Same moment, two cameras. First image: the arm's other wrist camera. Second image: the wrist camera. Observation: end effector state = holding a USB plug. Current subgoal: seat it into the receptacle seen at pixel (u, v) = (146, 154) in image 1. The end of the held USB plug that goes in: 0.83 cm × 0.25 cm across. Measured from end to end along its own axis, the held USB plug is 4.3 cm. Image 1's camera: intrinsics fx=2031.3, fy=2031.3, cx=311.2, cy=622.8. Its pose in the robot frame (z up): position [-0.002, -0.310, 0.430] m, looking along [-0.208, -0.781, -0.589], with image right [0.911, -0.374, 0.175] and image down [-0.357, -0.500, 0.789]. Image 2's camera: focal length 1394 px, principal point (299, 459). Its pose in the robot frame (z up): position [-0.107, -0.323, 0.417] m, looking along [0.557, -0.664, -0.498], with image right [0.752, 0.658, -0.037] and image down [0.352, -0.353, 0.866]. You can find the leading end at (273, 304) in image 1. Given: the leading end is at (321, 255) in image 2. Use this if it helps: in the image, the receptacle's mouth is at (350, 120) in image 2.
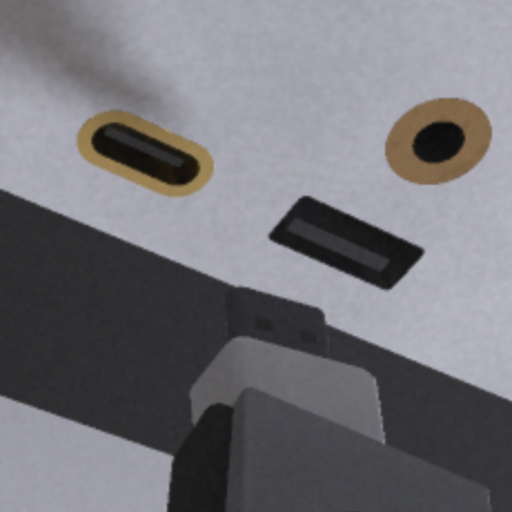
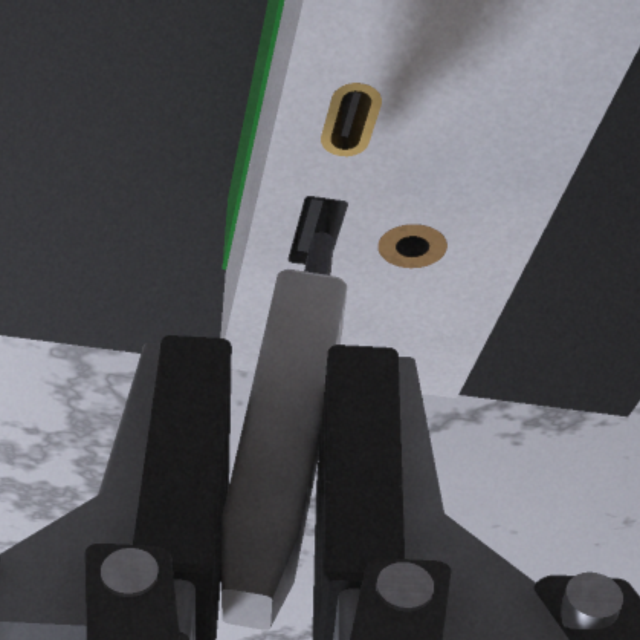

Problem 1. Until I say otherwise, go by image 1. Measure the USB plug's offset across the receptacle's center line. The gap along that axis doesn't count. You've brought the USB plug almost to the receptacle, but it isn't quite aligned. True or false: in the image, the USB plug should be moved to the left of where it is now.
True

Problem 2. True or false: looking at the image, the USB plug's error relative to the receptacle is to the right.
True

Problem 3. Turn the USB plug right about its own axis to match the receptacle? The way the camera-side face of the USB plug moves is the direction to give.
yes

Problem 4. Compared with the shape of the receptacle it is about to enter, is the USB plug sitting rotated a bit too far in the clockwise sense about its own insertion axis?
No

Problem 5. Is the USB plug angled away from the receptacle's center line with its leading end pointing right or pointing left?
right

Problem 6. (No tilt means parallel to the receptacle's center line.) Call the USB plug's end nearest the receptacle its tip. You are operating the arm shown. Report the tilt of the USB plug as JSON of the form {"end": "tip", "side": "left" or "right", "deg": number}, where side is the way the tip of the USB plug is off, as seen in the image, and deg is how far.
{"end": "tip", "side": "right", "deg": 5}

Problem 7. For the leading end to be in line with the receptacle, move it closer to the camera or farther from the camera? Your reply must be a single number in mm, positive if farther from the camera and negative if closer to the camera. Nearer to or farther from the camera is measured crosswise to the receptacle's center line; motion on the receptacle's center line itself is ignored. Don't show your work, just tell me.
-7.7

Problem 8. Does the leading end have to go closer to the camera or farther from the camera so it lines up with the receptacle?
closer

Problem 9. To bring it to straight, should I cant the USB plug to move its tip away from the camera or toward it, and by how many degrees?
Tip away from the camera, 6°

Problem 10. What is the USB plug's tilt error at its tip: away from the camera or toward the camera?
The tip is off by 6° toward the camera.
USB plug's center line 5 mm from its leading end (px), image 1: (280, 358)
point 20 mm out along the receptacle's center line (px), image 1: (183, 346)
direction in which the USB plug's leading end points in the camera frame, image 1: [-0.10, -0.86, 0.50]
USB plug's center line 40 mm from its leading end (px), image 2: (252, 583)
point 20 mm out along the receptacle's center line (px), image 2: (346, 271)
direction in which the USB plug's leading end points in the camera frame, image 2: [0.17, -0.85, 0.50]
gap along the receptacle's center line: 10.2 mm
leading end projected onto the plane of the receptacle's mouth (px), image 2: (324, 183)
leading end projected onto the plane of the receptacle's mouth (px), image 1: (252, 212)
